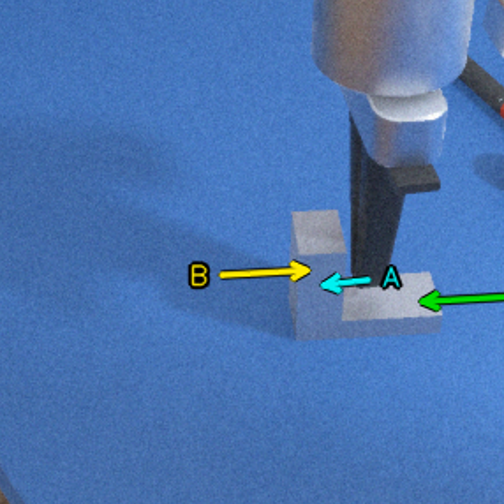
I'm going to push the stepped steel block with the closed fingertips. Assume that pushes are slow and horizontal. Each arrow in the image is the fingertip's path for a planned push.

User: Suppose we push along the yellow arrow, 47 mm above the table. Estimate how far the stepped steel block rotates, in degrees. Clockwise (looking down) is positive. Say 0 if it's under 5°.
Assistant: -9
